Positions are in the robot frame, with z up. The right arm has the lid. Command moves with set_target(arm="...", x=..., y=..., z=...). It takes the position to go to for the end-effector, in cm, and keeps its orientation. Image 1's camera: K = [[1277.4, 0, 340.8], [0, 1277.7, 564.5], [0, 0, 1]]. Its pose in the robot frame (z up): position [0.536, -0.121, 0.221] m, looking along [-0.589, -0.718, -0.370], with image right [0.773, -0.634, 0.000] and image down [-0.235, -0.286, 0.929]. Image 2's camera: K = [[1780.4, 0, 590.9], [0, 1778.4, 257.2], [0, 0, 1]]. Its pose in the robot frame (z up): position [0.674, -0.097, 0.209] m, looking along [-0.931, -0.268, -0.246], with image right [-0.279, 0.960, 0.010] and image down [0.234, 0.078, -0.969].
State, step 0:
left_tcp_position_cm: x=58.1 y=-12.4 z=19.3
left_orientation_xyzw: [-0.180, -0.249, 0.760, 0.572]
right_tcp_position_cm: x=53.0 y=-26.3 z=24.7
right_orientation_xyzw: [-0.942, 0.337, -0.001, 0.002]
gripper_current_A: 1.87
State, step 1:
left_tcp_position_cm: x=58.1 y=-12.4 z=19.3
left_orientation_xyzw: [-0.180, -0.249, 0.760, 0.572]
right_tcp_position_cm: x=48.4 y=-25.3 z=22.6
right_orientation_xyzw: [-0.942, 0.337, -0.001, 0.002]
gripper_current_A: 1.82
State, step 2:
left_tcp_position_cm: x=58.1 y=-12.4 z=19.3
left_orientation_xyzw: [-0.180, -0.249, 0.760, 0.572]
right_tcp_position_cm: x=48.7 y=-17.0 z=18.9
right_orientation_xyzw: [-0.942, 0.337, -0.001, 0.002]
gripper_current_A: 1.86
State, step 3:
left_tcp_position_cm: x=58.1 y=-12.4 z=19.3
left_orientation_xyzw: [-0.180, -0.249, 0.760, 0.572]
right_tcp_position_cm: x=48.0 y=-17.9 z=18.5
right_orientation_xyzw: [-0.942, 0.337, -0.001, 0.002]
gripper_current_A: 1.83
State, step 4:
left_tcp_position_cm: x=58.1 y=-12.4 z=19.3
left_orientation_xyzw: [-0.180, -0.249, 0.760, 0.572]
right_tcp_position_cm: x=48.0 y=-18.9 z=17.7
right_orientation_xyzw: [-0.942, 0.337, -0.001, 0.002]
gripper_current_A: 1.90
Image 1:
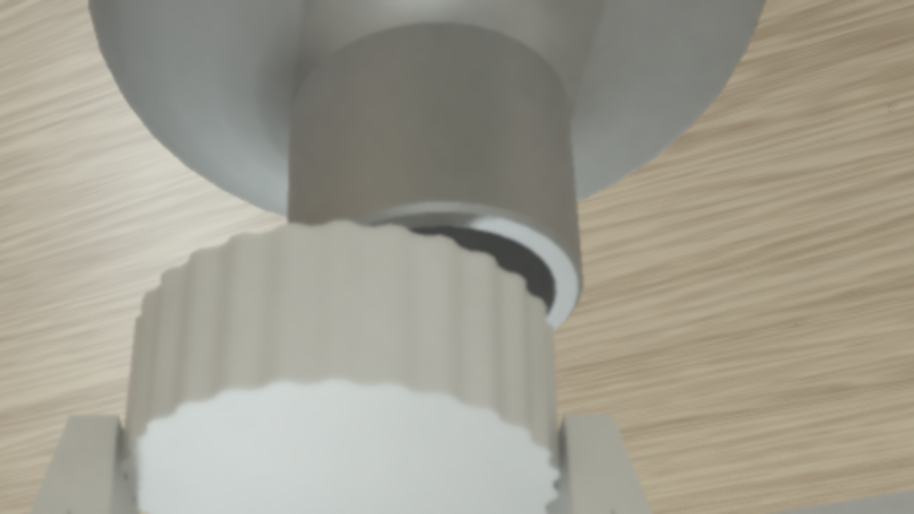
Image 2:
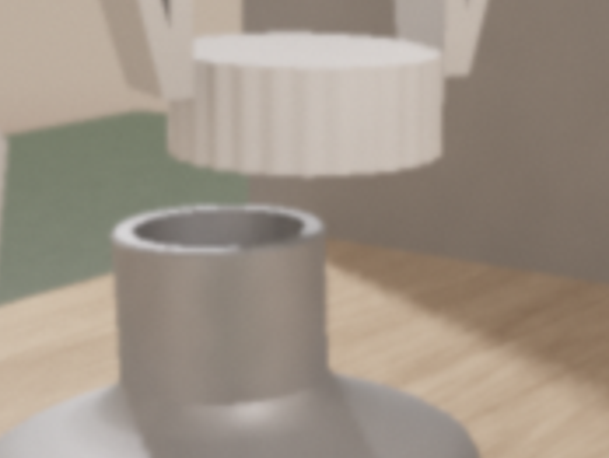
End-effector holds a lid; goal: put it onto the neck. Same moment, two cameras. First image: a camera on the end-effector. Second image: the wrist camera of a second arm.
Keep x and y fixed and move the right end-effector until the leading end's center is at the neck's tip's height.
set_target(arm="right", x=48.0, y=-18.9, z=16.7)
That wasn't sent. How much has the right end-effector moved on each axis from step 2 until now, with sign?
x=-0.7 y=-1.9 z=-1.2
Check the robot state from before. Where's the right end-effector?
x=48.0 y=-18.9 z=17.7
